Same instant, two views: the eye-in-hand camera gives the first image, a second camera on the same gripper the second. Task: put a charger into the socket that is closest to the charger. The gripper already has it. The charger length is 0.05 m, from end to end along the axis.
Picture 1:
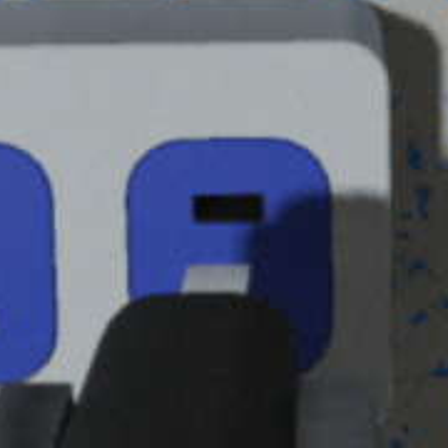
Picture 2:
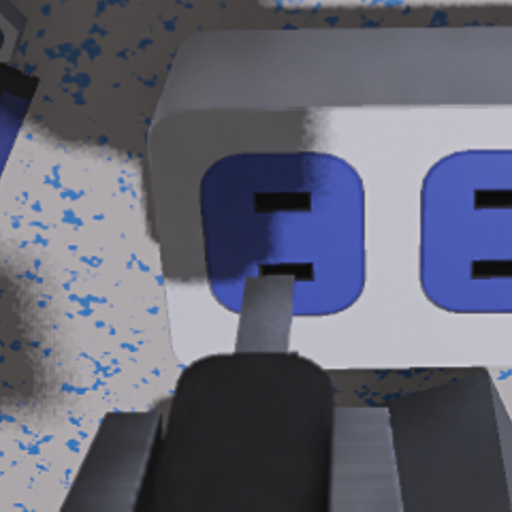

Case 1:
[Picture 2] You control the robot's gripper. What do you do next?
It's lined up and straight, so slide it straight in.
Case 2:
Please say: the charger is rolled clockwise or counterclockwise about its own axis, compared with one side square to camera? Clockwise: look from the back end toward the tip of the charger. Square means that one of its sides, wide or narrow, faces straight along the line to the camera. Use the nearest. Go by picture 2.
counterclockwise
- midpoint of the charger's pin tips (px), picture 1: (220, 330)
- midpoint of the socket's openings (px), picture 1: (229, 261)
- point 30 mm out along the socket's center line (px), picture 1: (204, 398)
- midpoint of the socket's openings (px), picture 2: (284, 238)
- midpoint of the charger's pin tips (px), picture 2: (273, 316)
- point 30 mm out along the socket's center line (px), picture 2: (267, 394)
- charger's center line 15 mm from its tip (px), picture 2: (263, 405)
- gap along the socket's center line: 17 mm
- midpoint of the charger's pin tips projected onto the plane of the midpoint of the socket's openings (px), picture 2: (281, 238)
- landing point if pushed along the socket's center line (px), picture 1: (233, 261)
